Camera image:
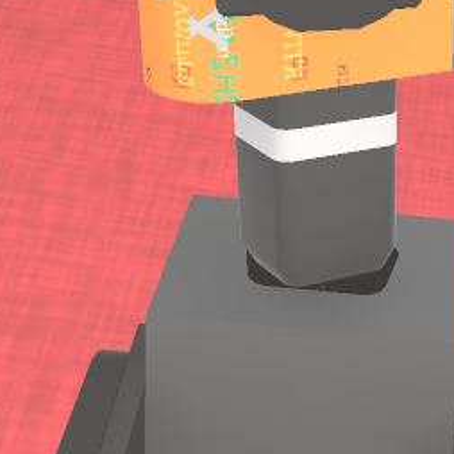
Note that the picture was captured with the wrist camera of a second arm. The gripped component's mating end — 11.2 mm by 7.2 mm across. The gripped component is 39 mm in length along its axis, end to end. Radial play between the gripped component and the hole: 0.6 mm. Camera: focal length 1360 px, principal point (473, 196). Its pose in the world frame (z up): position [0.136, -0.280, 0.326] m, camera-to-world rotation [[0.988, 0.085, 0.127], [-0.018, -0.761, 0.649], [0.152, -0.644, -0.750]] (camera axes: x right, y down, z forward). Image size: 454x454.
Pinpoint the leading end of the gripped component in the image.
(323, 262)

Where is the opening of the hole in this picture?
(319, 263)

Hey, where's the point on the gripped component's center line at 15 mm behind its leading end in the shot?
(320, 75)

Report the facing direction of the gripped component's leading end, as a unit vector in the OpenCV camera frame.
[-0.03, 0.91, 0.41]

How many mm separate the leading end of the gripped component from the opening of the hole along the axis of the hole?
2.7 mm

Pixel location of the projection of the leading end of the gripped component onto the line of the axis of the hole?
(321, 234)

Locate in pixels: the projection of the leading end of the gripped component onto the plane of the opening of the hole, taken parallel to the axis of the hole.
(321, 292)

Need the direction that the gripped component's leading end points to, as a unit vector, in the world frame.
[0.10, -0.43, -0.90]

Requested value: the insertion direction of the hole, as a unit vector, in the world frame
[0.02, -0.39, -0.92]

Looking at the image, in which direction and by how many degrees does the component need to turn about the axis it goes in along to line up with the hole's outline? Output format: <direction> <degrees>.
clockwise 27

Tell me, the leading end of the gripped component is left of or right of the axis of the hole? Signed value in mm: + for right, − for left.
0.3

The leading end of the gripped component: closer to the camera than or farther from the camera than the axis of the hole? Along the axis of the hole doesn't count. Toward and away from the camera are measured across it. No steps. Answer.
closer

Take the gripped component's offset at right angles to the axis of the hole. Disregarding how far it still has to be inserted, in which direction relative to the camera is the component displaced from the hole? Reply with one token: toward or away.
toward

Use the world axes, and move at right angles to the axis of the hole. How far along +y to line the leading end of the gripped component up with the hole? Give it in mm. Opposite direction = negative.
4.1

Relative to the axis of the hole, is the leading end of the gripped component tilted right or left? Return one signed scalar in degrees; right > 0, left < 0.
5

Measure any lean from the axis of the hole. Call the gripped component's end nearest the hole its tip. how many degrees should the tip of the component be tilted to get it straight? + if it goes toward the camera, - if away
-3°

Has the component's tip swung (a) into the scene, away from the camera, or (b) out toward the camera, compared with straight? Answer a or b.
b
